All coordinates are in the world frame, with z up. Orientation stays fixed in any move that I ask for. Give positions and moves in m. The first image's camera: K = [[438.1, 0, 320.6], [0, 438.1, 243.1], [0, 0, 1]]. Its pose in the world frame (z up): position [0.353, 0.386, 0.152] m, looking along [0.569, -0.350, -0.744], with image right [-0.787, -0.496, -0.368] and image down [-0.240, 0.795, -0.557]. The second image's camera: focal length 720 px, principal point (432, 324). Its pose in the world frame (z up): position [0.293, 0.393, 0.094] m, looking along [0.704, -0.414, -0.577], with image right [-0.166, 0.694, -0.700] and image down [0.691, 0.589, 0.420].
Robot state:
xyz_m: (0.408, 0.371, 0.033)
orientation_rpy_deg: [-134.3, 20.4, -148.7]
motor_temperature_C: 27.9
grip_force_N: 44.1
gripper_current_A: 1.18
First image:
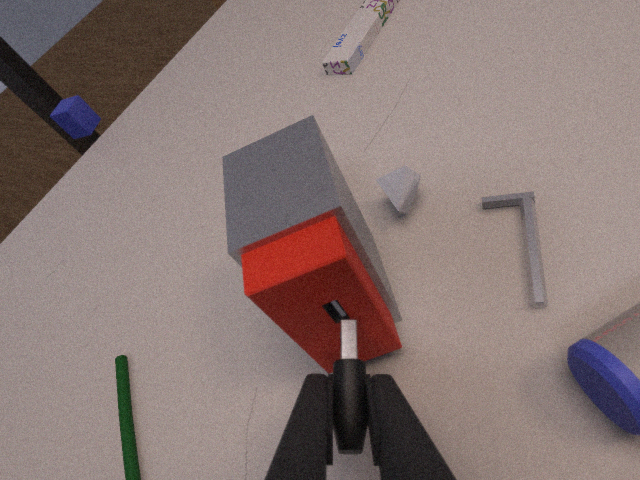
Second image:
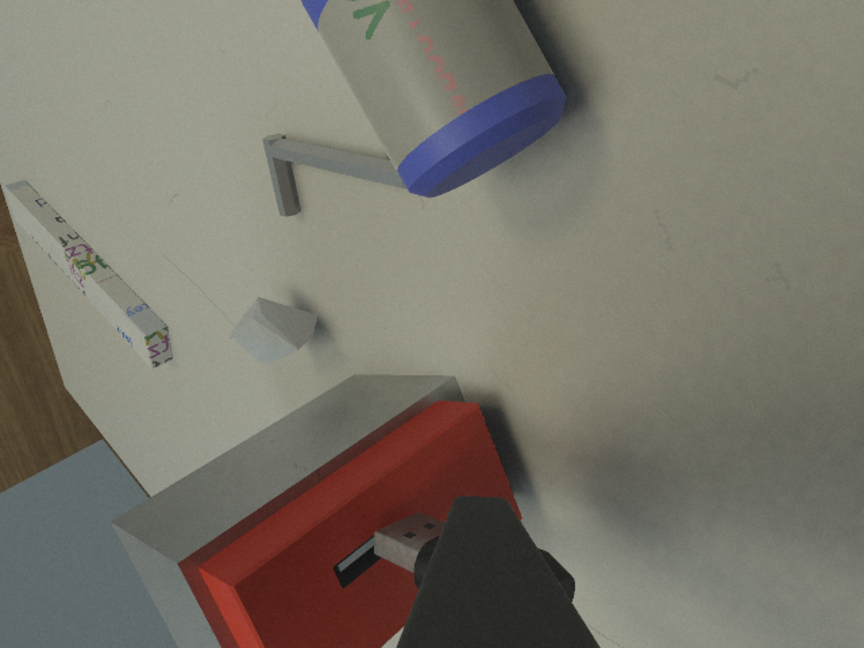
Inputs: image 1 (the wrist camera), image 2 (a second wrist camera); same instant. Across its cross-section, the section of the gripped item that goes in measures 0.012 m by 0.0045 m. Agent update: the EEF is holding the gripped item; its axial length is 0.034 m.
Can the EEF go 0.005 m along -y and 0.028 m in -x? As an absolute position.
(0.380, 0.366, 0.033)
